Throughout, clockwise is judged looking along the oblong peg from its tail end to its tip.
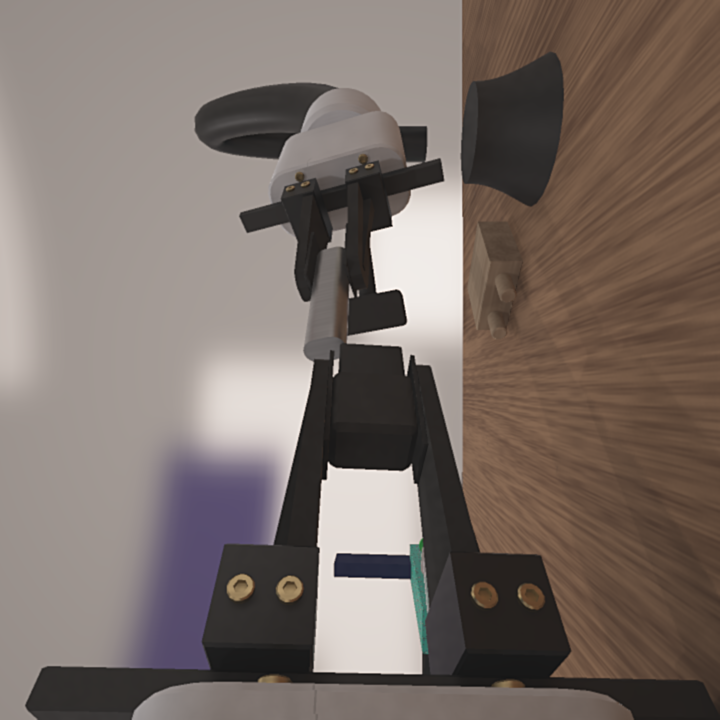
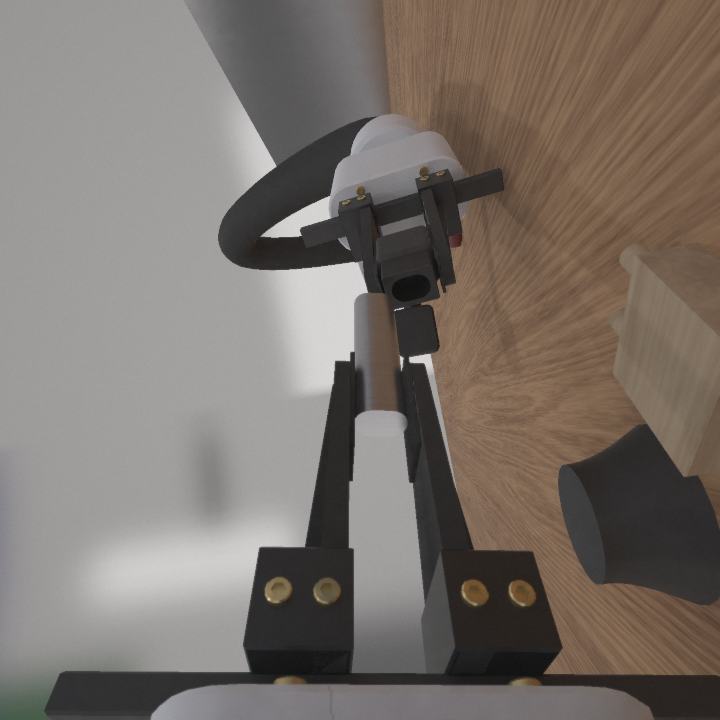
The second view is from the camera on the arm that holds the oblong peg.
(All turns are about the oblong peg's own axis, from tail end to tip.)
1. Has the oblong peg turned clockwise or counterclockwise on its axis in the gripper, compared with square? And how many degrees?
0°
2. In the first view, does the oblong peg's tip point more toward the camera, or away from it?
Toward
